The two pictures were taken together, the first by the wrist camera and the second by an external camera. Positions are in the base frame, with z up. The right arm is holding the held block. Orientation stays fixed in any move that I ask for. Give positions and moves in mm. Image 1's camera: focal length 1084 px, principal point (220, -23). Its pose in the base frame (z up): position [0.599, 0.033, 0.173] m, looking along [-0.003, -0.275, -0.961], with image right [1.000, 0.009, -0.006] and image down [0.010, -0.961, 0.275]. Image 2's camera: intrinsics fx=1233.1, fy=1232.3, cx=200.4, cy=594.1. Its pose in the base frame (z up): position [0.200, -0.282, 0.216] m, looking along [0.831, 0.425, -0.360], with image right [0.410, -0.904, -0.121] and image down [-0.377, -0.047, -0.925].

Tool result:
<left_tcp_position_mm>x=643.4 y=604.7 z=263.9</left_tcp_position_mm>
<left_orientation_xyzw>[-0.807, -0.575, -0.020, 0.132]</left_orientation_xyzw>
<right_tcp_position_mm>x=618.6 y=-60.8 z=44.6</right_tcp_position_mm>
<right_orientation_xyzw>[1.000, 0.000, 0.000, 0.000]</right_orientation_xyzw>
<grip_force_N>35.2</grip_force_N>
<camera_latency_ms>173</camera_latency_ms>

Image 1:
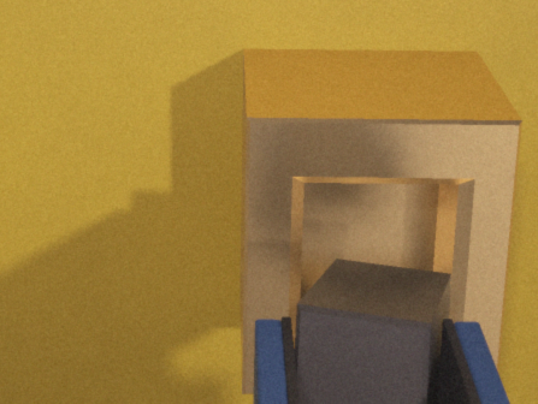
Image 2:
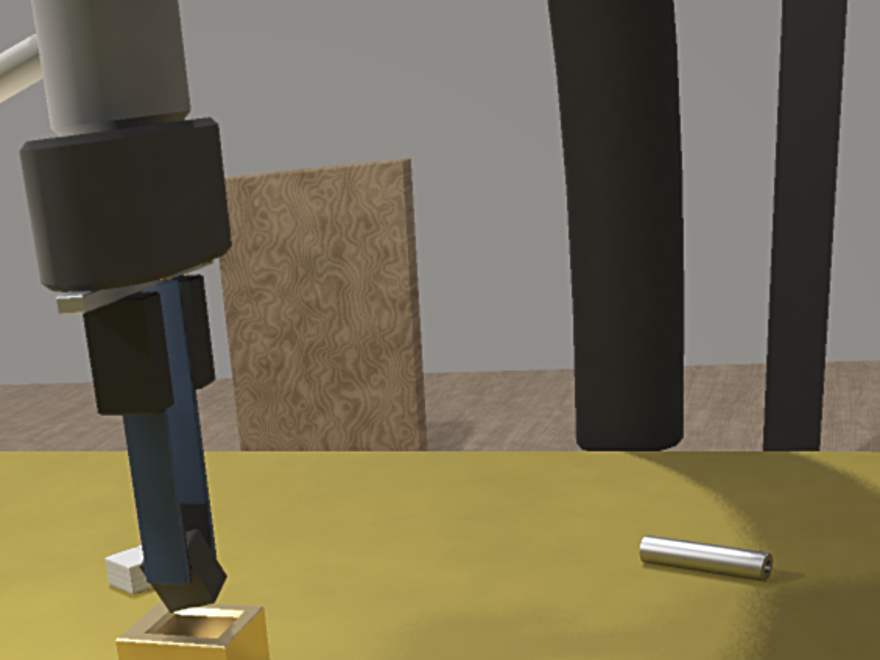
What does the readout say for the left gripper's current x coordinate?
643.4

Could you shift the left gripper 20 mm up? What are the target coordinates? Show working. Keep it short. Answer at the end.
Now at x=643.4 y=604.7 z=263.9
Move by x=0.0 y=0.0 z=20.0
x: 643.4 + 0.0 = 643.4
y: 604.7 + 0.0 = 604.7
z: 263.9 + 20.0 = 283.9
So: x=643.4 y=604.7 z=283.9

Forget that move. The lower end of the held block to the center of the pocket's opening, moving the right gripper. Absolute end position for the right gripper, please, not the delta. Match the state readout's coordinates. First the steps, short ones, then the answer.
Now at x=618.6 y=-60.8 z=44.6
Move by x=-0.3 y=4.0 z=-11.9
x: 618.6 - 0.3 = 618.3
y: -60.8 + 4.0 = -56.8
z: 44.6 - 11.9 = 32.7
So: x=618.3 y=-56.8 z=32.7
